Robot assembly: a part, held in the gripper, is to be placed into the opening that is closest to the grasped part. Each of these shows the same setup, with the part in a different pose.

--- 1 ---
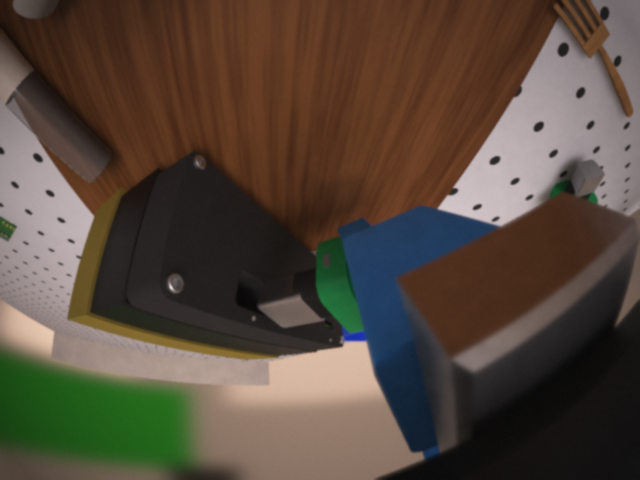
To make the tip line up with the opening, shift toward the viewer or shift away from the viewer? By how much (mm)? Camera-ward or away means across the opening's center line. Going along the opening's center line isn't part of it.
Toward, 3.4 mm
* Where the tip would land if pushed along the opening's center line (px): [260, 306]
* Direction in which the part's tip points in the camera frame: [-0.91, 0.28, 0.32]
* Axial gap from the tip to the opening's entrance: 6.3 mm

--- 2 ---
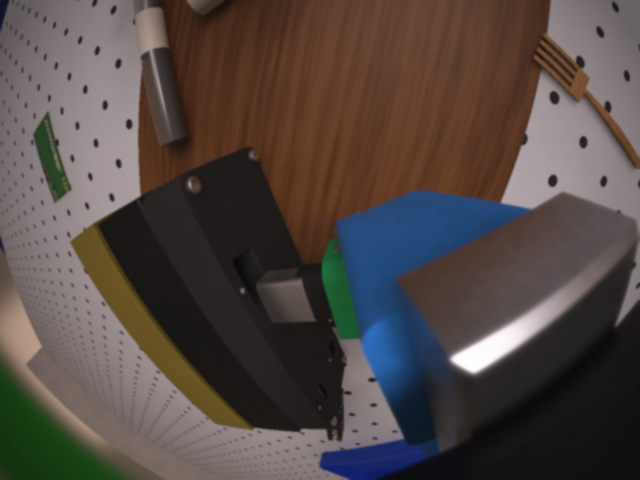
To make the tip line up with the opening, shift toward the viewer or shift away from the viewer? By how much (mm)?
Toward, 7.3 mm
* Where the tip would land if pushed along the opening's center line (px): [266, 295]
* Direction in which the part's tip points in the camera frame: [-0.95, 0.14, 0.27]
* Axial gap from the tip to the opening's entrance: 1.2 mm

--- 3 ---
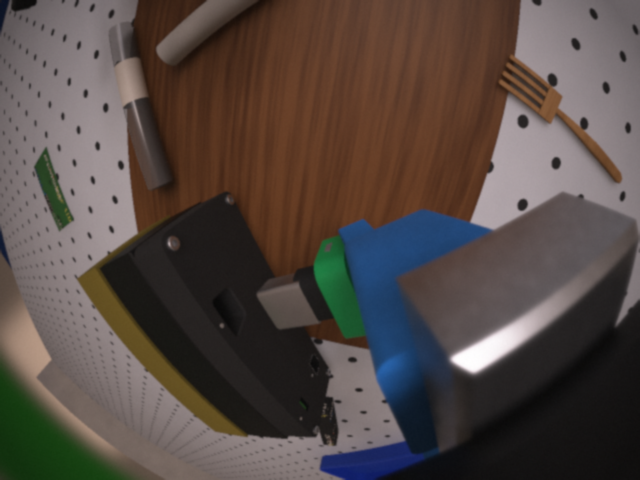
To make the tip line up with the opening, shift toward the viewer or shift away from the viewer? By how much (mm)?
0.0 mm
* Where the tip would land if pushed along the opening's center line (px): [231, 310]
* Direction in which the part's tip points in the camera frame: [-0.91, 0.26, 0.33]
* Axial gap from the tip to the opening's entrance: 23.7 mm

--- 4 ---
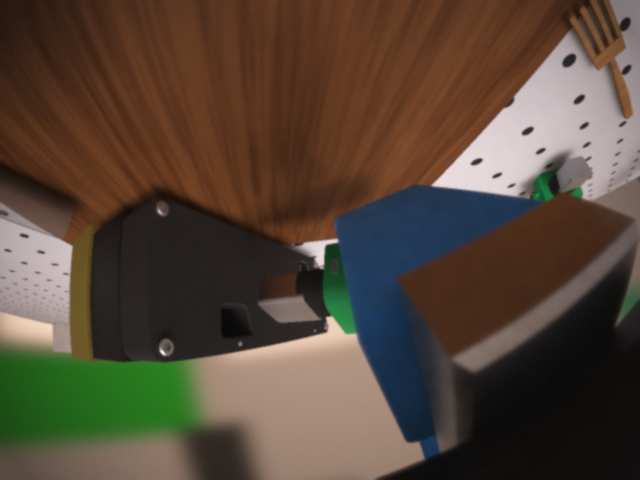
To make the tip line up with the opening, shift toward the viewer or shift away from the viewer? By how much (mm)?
Toward, 0.4 mm
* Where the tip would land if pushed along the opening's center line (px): [234, 306]
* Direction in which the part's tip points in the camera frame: [-0.95, 0.17, 0.27]
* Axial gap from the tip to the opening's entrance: 20.3 mm

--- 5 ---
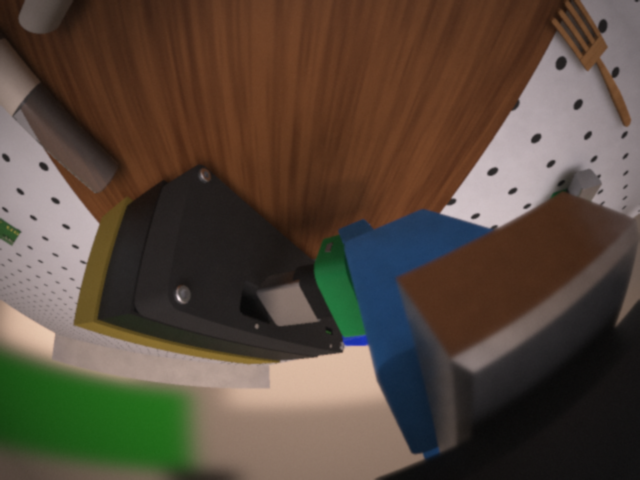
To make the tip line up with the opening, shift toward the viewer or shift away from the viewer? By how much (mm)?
Away, 0.1 mm
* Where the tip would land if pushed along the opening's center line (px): [256, 302]
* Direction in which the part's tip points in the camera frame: [-0.91, 0.23, 0.34]
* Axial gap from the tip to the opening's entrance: 8.4 mm
